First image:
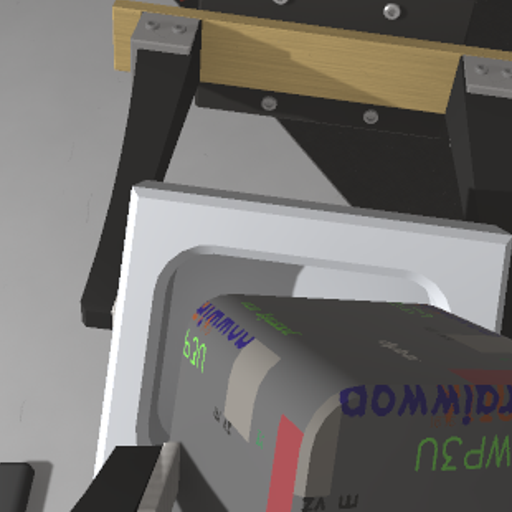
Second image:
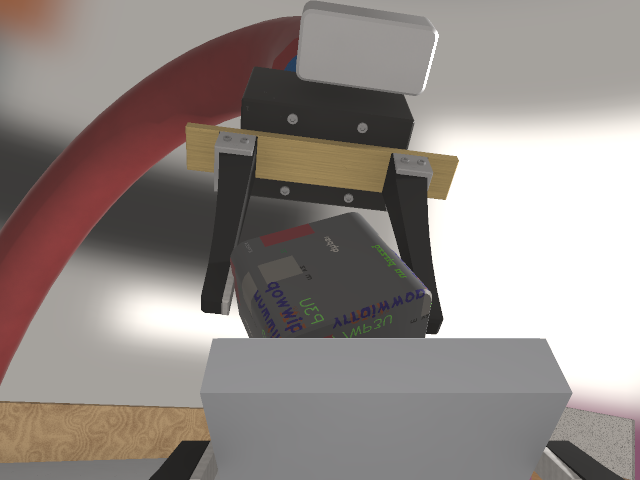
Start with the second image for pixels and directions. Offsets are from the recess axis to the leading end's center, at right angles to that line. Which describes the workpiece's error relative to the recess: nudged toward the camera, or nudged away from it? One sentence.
It's nudged toward the camera.

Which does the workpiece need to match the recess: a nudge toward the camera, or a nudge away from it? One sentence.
It needs a nudge away from the camera.

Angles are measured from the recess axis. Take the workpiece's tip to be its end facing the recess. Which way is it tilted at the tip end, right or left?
right

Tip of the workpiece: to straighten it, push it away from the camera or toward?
Toward

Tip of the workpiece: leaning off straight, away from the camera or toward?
Away

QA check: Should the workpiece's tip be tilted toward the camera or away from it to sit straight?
The tip should be tilted 4° toward the camera.

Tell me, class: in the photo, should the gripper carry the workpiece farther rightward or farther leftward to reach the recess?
It should carry it farther rightward.

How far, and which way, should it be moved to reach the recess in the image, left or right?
3.4 mm right

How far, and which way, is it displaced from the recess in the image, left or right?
3.4 mm left
